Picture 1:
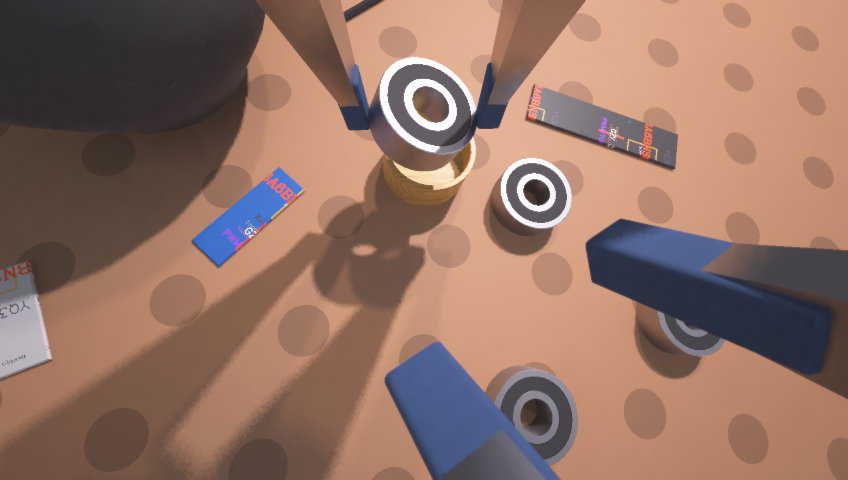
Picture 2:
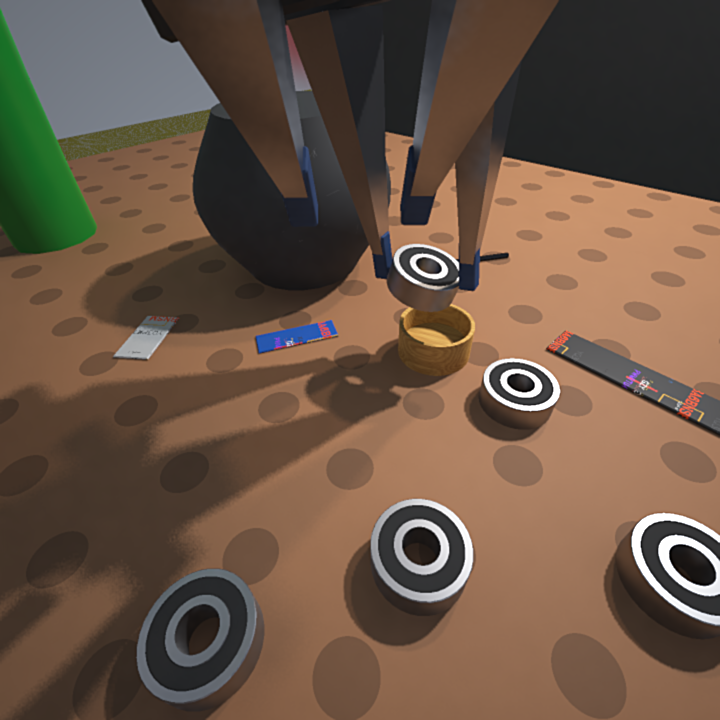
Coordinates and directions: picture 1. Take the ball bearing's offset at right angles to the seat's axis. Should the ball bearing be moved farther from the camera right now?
Yes
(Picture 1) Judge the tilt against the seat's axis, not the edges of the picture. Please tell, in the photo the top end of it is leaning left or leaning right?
right
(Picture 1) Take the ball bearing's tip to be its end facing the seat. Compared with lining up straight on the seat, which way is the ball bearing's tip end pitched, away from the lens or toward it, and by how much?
Toward the lens, 4°
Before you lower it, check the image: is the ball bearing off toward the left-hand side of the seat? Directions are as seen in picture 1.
Yes
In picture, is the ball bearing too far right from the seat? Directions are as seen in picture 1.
No
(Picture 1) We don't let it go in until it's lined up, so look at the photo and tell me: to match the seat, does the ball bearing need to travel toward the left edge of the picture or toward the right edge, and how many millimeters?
Toward the right edge, 7 mm
